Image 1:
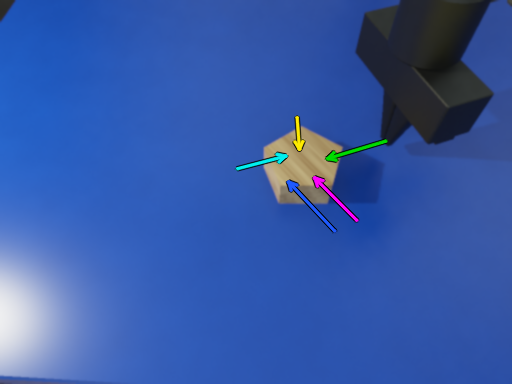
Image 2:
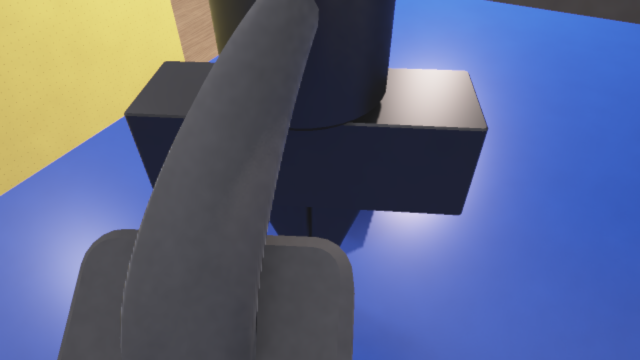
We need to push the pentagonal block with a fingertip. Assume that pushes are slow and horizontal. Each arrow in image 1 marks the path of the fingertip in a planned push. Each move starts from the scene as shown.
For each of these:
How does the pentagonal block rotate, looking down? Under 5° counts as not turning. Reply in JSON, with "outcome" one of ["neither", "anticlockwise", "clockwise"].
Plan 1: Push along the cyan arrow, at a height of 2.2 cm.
{"outcome": "clockwise"}
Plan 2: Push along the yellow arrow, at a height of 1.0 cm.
{"outcome": "neither"}
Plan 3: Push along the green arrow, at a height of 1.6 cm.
{"outcome": "neither"}
